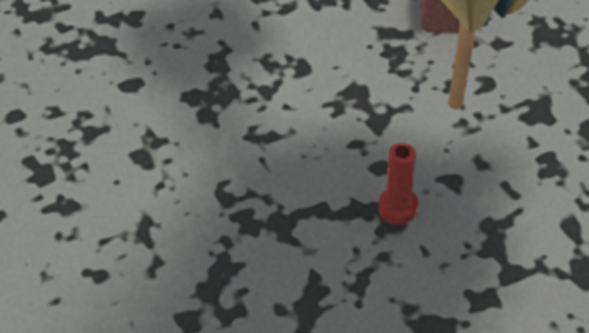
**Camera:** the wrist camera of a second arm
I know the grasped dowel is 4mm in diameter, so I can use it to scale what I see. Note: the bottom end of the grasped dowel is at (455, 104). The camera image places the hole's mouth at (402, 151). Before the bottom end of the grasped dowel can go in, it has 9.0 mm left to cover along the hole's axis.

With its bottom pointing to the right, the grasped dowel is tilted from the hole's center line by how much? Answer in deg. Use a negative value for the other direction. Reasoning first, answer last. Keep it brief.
Bottom at (455, 104)
20 mm back along its center line: (464, 49)
If it were straight, that would be at (462, 48)
The difference has a component of 1.7 px to the right
At about 4.05 px/mm, that's 1.7 / 4.05 = 0.4 mm
Its top leans asin(0.4 / 20) = 1° that way, so its bottom points to the left
Answer: -1
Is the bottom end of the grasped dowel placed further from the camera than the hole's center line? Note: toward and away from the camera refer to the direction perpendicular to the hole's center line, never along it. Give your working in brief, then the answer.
Bottom at (455, 104), hole at (402, 151)
Gap along the axis ≈ 9.0 mm
Pushed straight in, it lands at (452, 127)
Its miss has a component of 28.7 px further from the camera
Scale that way ≈ 2.74 px/mm
Offset = 28.7 / 2.74 = 10.5 mm
Answer: yes
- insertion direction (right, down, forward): [0.04, 0.61, 0.79]
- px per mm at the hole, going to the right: 3.7
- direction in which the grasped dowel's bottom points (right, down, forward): [0.03, 0.60, 0.80]
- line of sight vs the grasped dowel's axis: 44°
